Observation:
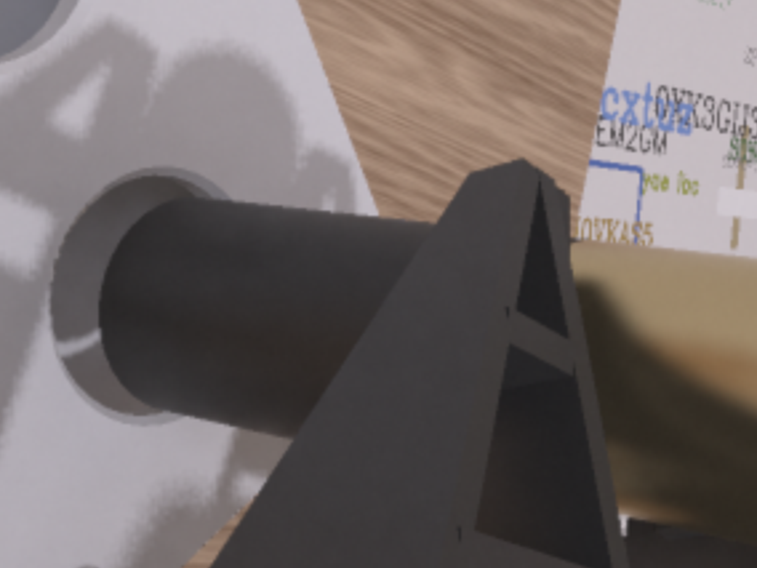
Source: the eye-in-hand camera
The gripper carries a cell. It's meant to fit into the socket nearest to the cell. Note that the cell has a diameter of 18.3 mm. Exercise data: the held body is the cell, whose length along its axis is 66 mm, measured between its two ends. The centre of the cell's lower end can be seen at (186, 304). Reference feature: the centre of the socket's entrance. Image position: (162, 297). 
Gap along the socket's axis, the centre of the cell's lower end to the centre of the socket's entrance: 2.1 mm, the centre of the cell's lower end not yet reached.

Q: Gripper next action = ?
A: Move the cell 0.9 mm towards the camera. Then slide it straight in.
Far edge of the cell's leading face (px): (266, 317)
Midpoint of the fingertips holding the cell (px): (613, 246)
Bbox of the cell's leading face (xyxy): [96, 197, 267, 411]
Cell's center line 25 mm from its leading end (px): (408, 341)
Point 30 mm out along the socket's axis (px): (430, 341)
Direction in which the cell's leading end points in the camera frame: [-0.83, -0.12, 0.54]
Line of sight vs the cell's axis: 41°
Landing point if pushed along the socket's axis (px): (170, 301)
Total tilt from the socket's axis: 0°
